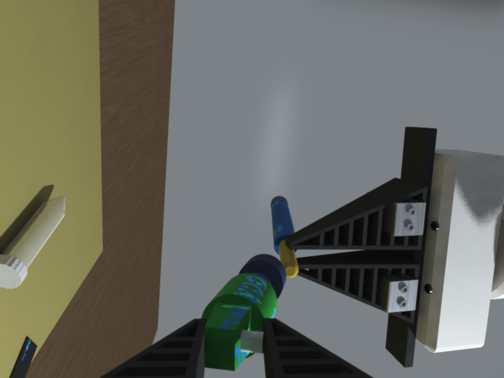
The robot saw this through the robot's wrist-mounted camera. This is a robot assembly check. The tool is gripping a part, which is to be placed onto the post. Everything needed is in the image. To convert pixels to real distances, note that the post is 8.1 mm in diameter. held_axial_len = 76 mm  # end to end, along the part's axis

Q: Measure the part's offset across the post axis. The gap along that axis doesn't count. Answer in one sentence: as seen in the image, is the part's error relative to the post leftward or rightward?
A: Its error is leftward.
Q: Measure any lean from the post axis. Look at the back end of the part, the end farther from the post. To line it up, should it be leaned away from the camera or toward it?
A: Away
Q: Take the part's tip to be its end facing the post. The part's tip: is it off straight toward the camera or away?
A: Away, by 7.5°.
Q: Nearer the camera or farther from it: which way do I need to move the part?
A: Farther from it.
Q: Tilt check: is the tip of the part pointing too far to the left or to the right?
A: right
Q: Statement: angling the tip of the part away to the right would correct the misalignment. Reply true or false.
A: false
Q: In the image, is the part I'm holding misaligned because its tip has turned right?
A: Yes
